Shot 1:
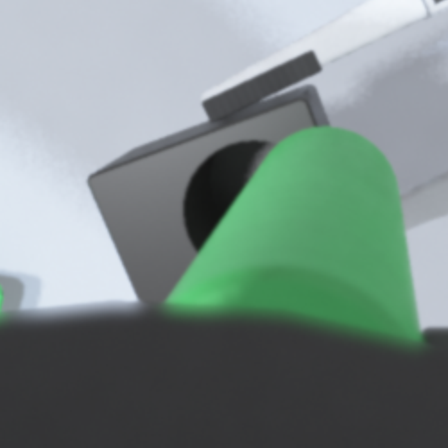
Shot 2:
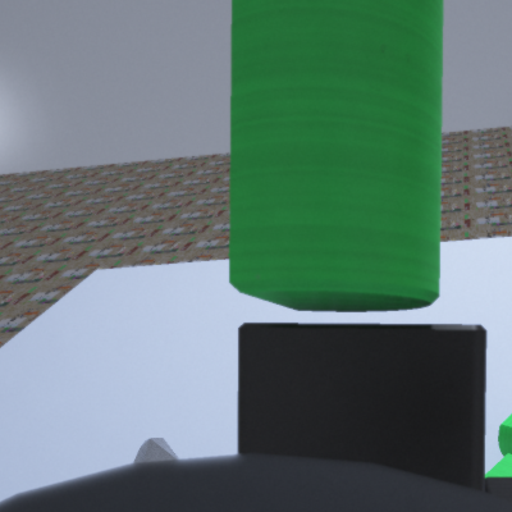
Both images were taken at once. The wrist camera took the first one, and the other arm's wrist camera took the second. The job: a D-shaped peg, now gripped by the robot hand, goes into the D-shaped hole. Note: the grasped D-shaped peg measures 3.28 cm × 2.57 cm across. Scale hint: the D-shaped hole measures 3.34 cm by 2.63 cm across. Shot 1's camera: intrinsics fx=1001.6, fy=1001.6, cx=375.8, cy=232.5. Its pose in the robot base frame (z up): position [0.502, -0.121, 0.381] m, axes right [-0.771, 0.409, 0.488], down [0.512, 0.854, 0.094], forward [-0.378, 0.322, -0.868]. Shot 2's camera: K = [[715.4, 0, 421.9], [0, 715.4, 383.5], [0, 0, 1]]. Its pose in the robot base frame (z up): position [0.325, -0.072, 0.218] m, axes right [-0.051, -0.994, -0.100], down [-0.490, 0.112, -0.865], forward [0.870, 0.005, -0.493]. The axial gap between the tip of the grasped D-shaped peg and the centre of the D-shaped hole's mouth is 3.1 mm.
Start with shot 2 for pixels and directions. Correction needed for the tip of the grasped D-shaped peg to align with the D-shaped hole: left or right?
right

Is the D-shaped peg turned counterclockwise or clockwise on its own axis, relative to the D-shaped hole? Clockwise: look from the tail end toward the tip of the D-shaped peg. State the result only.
clockwise

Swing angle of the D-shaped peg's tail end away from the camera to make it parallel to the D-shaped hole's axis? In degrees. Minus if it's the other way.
-0.9

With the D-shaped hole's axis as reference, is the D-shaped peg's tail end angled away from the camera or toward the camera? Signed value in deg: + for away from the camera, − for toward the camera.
0.9

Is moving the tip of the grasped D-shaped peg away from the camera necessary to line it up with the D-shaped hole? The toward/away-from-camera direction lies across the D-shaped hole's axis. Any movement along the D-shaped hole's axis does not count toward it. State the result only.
yes

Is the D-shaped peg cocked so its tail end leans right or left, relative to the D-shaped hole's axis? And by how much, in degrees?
0.1° right
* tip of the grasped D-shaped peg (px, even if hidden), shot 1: (326, 198)
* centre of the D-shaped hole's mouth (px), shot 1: (255, 212)
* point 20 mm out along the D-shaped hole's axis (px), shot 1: (246, 230)
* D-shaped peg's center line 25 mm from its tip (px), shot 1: (321, 221)
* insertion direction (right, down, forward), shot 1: [-0.02, -0.21, 0.98]
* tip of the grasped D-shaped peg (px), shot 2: (326, 302)
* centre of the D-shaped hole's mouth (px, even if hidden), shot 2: (359, 329)
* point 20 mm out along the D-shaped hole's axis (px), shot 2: (361, 209)
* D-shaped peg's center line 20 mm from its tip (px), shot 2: (328, 163)
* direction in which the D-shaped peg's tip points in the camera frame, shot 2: [-0.01, 1.00, 0.01]
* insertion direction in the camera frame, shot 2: [-0.01, 1.00, 0.03]
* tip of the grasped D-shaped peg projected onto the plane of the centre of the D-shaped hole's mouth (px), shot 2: (326, 324)
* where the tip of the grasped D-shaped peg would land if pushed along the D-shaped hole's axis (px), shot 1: (327, 195)

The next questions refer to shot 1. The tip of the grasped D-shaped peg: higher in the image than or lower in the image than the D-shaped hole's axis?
higher

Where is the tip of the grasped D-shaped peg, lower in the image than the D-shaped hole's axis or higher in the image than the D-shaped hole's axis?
higher
